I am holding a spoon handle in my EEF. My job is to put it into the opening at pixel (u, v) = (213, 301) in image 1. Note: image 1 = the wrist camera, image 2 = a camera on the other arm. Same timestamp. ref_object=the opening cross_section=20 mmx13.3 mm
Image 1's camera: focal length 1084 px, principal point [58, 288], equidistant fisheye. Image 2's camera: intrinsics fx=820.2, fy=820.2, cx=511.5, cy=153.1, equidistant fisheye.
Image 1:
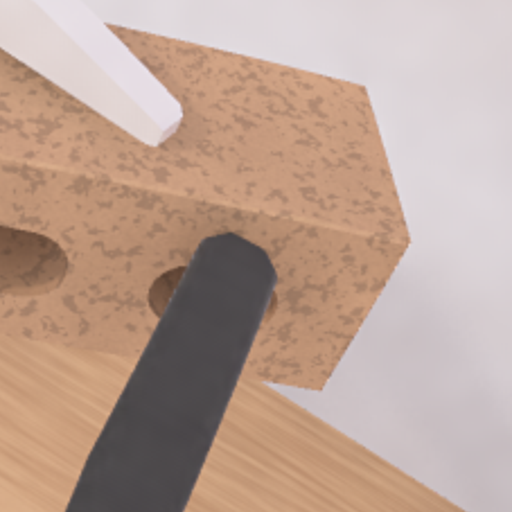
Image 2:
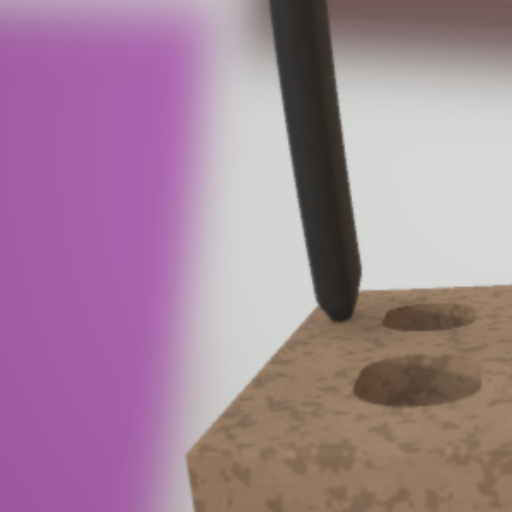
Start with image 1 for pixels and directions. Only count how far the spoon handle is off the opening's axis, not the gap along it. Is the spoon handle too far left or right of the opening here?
right
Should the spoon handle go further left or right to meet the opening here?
left
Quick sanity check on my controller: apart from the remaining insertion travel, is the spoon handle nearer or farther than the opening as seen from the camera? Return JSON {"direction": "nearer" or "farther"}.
{"direction": "nearer"}
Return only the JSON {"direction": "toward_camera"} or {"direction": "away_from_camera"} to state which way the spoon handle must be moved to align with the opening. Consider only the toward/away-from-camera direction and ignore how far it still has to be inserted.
{"direction": "away_from_camera"}
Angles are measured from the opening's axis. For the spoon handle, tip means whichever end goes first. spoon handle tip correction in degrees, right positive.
-18
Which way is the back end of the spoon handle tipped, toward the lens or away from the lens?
Toward the lens
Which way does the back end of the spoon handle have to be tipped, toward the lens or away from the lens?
Away from the lens
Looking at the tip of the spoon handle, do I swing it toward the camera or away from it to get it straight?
Toward
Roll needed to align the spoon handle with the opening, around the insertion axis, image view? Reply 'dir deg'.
ccw 5
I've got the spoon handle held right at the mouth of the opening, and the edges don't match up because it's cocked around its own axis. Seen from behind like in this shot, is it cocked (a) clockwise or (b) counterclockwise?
a
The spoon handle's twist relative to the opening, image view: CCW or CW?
CW
